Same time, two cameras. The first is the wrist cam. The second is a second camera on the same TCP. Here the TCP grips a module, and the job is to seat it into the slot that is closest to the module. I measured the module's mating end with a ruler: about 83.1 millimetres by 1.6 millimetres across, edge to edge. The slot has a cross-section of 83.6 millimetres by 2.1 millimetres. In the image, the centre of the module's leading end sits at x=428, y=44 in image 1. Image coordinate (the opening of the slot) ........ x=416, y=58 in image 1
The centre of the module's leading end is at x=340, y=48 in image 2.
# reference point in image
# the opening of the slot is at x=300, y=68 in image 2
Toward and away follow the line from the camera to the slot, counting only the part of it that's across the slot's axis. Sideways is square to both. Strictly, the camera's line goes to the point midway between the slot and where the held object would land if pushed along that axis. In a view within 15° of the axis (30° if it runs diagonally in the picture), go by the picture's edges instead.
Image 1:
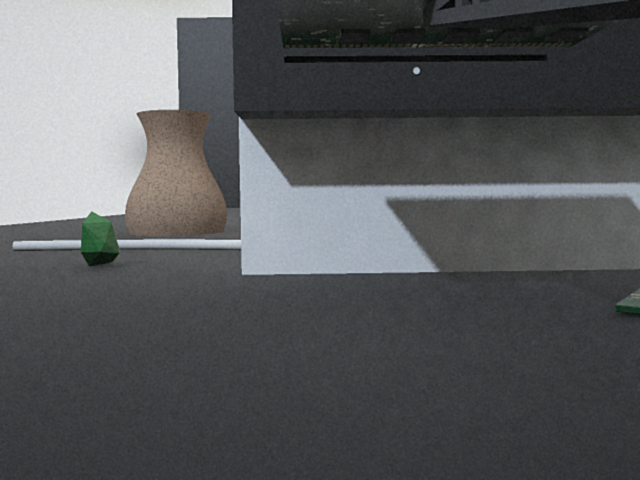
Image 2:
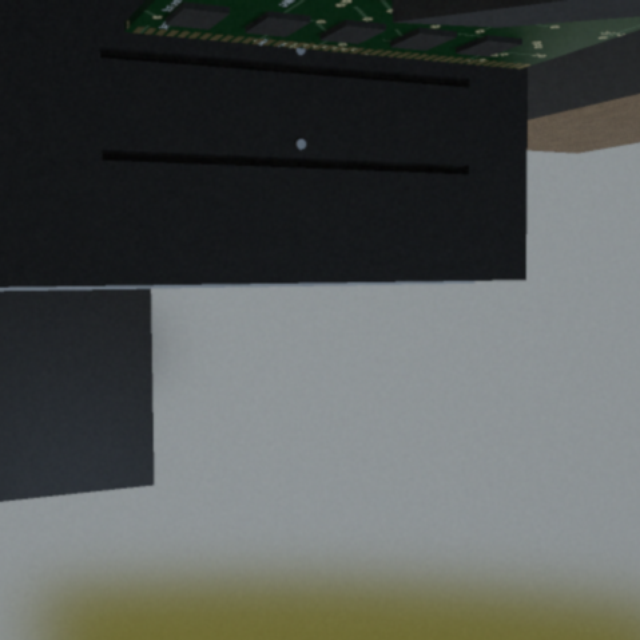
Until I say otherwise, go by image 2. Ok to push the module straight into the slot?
Yes. It's lined up and straight, so guide it straight in.
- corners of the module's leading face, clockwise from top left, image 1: x=290, y=42, x=565, y=40, x=565, y=46, x=290, y=48
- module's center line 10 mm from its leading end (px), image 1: x=435, y=35
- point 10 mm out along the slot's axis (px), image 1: x=422, y=51
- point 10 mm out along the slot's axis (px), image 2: x=322, y=57
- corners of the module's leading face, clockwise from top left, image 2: x=134, y=23, x=512, y=60, x=512, y=68, x=134, y=33
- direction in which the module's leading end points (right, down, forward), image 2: [-0.37, -0.05, 0.93]
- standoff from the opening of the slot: 17.6 mm
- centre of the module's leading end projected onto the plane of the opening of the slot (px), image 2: x=299, y=68
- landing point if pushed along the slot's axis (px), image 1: x=417, y=58
